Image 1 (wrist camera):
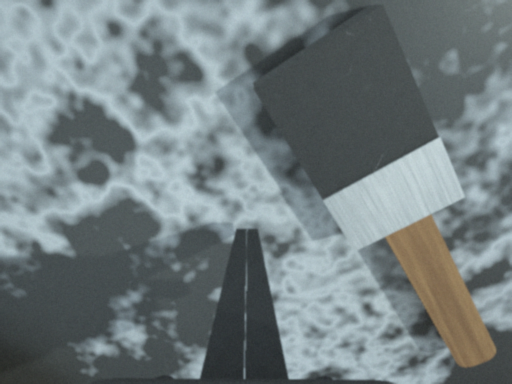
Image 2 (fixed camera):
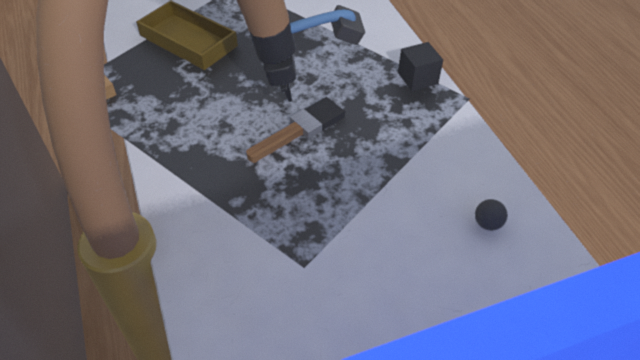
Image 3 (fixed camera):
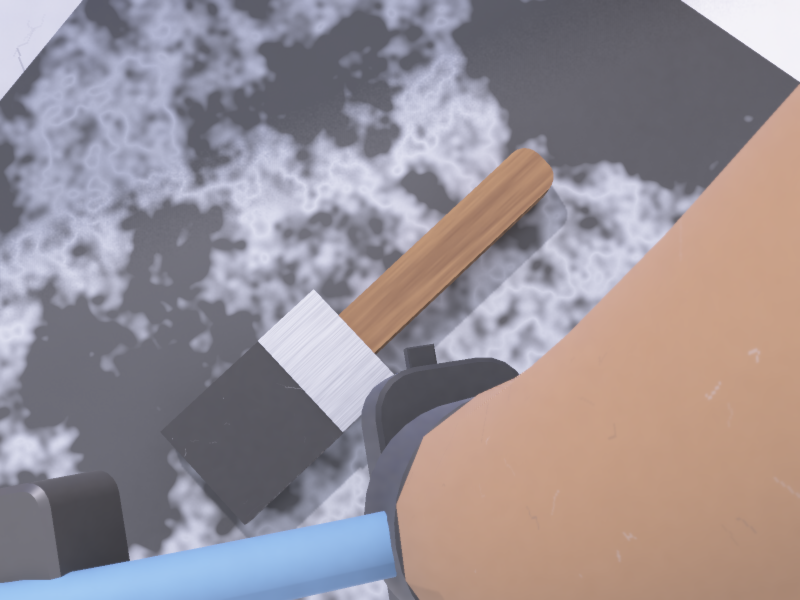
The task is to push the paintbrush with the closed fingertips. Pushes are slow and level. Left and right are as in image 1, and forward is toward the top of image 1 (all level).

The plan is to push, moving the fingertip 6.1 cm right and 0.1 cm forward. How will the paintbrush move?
It slides, and turns counterclockwise by about 15° (seen from above).
